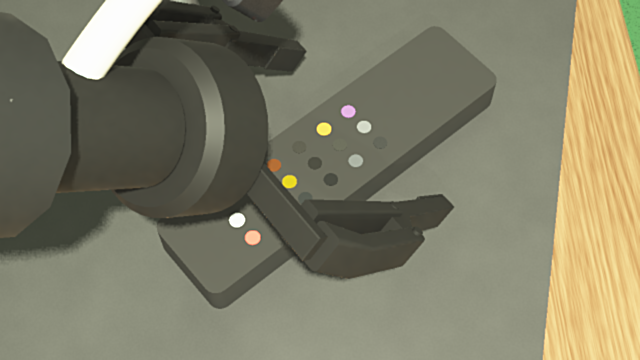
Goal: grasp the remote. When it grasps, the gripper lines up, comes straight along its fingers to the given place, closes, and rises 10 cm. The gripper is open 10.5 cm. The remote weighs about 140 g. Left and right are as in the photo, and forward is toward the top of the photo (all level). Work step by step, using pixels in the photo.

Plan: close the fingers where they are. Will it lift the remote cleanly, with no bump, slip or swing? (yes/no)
Open fingertips: (300, 61) and (433, 204)
Their height above the table: 2.1 cm
Way in: clear.
The fingers overlap it by 0.4 cm from their tips.
Width at the pads: 4.8 cm
Once gripped, the pads press on it head-on.
Weight: about 140 g
Center of mass: (333, 159)
The pads can hold that.
Answer: yes
